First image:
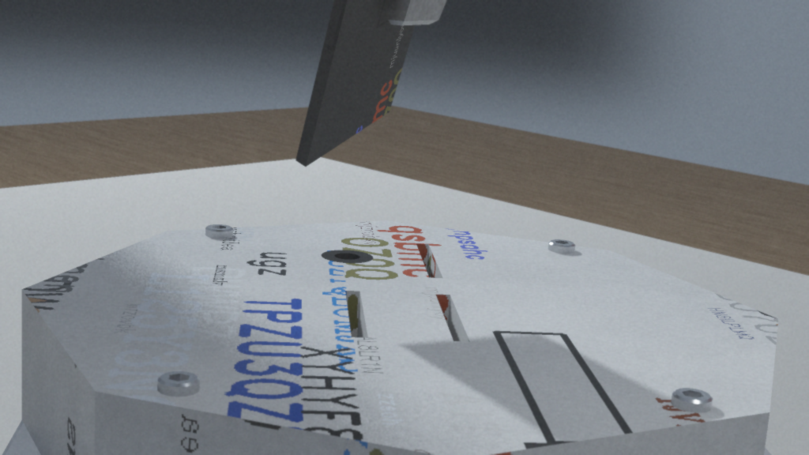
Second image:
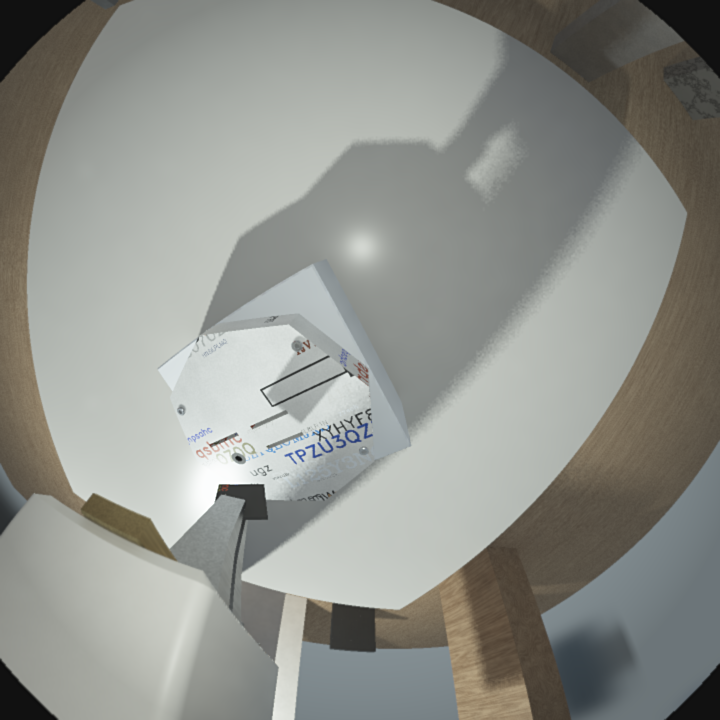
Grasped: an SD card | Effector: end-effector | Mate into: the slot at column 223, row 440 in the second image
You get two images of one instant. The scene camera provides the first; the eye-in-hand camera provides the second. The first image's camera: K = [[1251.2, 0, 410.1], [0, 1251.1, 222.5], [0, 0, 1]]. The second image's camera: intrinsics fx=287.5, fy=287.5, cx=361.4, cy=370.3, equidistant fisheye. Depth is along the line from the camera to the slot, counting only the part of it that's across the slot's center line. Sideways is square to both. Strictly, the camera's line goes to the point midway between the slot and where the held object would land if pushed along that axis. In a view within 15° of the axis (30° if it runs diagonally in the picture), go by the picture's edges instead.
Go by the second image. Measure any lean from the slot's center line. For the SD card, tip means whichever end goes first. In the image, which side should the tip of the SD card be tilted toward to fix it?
Right

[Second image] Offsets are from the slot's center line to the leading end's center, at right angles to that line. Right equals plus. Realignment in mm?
-20 mm

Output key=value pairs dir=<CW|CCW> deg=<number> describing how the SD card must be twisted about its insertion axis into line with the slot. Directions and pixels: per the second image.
dir=CCW deg=35

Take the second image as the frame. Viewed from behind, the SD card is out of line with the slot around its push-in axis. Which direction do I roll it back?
Counterclockwise

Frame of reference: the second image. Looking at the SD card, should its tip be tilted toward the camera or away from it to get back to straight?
toward

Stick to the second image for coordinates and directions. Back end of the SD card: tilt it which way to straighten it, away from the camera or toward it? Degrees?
Away from the camera, 29°
